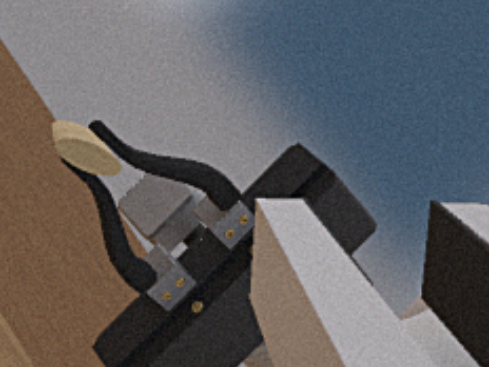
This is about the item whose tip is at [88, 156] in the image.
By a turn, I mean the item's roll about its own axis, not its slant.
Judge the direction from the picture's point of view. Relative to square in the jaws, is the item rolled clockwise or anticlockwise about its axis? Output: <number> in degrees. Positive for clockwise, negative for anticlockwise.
-21
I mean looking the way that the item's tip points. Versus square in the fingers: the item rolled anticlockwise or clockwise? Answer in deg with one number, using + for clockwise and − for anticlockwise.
21
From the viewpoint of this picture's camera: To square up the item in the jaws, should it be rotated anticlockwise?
no
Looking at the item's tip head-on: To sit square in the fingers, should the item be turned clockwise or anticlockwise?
clockwise
